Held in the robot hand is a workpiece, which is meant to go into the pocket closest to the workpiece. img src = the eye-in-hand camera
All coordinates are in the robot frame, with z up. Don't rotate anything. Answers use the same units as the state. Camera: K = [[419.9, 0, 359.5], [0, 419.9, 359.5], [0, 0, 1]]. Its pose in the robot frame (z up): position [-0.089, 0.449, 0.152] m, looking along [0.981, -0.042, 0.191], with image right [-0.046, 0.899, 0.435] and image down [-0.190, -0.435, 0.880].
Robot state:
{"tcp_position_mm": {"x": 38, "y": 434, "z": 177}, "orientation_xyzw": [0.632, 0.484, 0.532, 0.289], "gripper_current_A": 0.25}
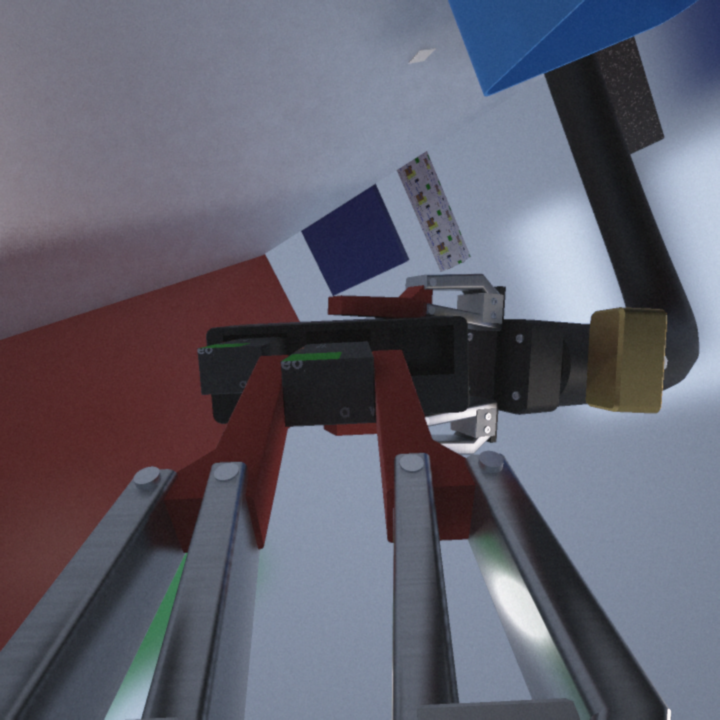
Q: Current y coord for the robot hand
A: 434
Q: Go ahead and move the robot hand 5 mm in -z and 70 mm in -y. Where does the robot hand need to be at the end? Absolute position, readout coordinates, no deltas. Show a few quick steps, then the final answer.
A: Now at {"x": 38, "y": 434, "z": 177}
Move by {"x": 0, "y": -70, "z": -5}
x: 38 + 0 = 38
y: 434 - 70 = 364
z: 177 - 5 = 172
=> {"x": 38, "y": 364, "z": 172}
